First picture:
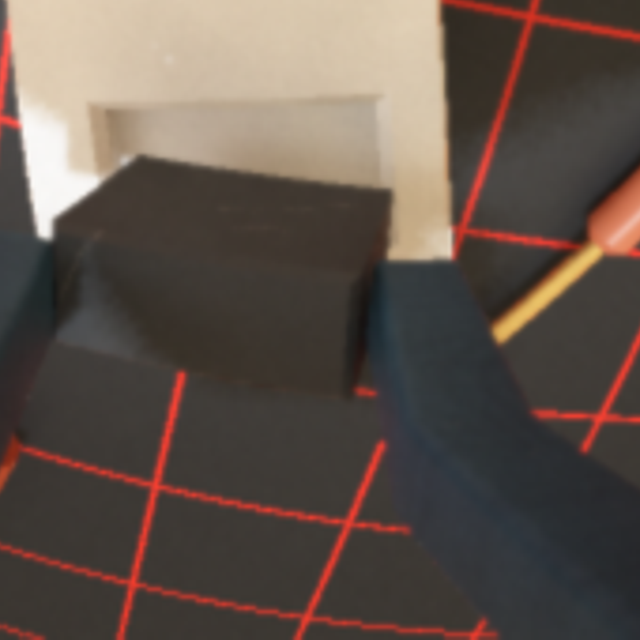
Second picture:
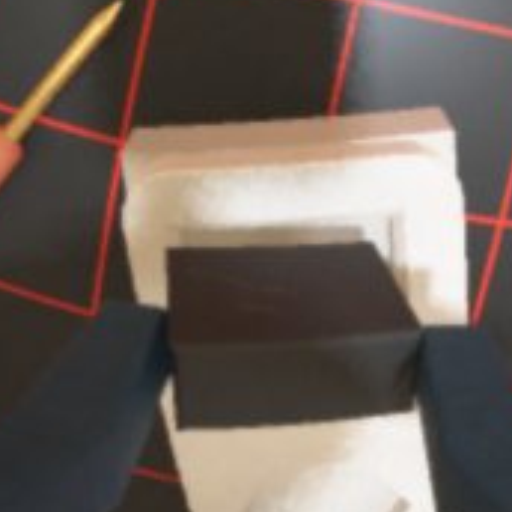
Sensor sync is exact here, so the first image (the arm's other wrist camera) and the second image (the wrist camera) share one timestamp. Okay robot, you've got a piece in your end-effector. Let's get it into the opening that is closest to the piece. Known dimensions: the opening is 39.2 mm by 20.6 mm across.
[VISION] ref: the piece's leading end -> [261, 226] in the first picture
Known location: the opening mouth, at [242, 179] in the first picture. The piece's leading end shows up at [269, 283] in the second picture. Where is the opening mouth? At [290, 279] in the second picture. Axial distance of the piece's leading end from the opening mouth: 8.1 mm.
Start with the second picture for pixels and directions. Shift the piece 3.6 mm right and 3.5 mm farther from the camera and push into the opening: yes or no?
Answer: No. Swing the piece's tail end 9 degrees left and 3 degrees closer to the camera, pivoting on its leading end. Turn it 7 degrees counterclockwise, as seen from its tail end. Then make that move, and guide it straight in.
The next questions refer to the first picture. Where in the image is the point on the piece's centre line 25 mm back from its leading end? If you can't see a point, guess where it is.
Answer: [205, 303]
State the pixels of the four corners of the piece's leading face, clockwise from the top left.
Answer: [148, 159], [386, 193], [378, 288], [146, 251]
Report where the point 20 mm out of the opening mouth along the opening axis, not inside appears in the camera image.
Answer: [223, 239]
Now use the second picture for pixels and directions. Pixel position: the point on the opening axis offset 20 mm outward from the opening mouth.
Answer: [291, 336]
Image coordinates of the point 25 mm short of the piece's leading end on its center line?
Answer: [295, 371]
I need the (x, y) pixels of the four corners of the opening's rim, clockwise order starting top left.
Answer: [175, 235], [393, 219], [400, 314], [192, 330]
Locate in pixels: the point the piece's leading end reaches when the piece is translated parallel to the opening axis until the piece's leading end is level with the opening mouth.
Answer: [270, 262]
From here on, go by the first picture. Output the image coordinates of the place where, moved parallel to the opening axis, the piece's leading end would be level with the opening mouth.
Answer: [267, 202]
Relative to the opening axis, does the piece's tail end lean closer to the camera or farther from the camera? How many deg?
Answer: closer, 1 degree
